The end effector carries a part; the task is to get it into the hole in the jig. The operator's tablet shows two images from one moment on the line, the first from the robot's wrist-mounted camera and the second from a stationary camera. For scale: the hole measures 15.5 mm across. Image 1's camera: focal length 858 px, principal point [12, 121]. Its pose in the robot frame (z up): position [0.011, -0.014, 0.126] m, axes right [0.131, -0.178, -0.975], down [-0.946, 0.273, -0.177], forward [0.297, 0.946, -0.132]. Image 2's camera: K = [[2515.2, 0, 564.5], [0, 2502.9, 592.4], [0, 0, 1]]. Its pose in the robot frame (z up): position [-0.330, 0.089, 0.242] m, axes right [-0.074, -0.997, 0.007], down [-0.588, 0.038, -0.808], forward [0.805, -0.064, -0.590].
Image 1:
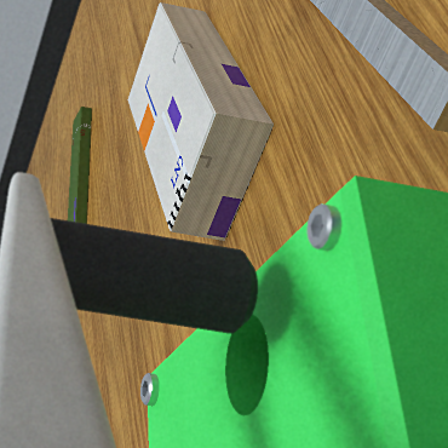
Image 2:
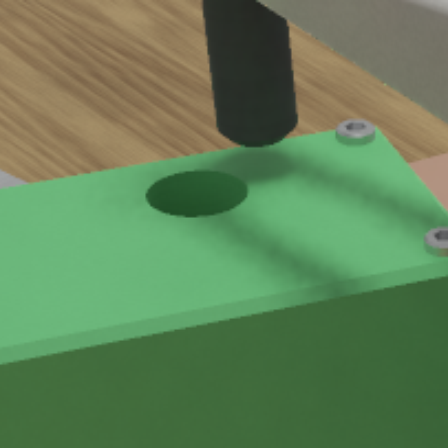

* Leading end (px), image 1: [245, 293]
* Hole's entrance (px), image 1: [245, 363]
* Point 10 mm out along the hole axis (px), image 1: [185, 355]
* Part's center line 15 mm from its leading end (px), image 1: [148, 277]
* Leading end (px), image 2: [258, 134]
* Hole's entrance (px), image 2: [197, 193]
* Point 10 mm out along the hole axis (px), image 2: [191, 133]
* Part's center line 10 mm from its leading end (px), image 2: [252, 74]
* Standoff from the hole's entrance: 5 mm
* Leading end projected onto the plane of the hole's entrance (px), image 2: [260, 163]
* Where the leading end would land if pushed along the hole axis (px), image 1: [276, 297]

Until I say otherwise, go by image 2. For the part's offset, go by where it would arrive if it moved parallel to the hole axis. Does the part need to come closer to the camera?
Yes.

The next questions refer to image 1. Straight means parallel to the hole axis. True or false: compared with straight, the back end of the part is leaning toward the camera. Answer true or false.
false

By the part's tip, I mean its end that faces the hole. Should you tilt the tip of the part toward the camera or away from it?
away
